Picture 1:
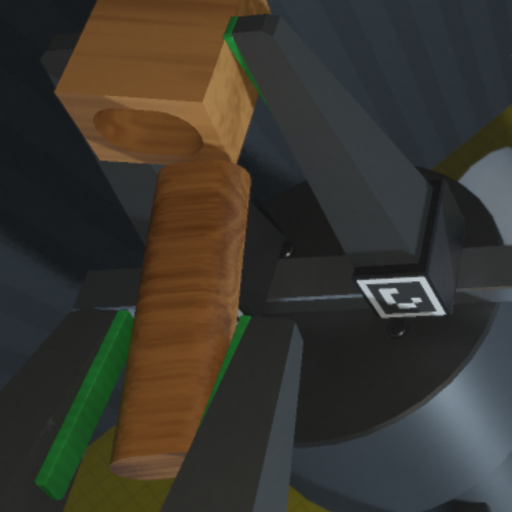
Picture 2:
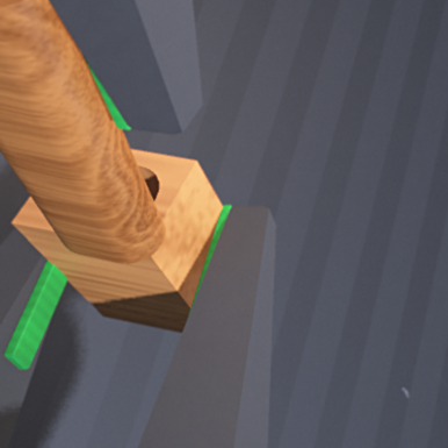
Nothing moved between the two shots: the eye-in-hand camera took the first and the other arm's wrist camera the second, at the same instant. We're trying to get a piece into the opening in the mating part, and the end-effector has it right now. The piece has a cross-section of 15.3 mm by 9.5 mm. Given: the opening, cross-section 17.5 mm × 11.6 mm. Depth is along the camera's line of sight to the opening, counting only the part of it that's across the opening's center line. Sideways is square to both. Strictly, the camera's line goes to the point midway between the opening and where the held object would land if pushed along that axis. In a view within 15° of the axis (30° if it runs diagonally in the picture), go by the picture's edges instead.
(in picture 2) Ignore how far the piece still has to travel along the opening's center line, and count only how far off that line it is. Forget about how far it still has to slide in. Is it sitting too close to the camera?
Yes

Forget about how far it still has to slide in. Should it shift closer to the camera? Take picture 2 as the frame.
No

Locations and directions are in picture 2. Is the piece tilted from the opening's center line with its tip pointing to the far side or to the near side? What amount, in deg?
far side, 8°

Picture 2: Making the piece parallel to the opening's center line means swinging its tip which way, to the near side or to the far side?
near side

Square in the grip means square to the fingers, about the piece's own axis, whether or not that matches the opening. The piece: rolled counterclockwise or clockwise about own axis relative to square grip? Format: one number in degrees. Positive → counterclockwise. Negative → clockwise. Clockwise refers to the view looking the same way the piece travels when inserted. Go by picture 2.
0

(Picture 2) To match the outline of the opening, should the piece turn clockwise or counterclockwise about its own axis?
clockwise

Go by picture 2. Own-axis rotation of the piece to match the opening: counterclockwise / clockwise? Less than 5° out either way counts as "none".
none
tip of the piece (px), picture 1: (204, 178)
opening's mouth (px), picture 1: (148, 132)
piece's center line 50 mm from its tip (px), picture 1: (168, 448)
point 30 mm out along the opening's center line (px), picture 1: (89, 285)
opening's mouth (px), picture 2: (106, 191)
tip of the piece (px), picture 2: (113, 232)
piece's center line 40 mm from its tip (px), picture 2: (15, 55)
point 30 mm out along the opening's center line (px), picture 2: (8, 62)
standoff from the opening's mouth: 3 mm
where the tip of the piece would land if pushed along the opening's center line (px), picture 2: (121, 241)
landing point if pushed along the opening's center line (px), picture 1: (208, 166)
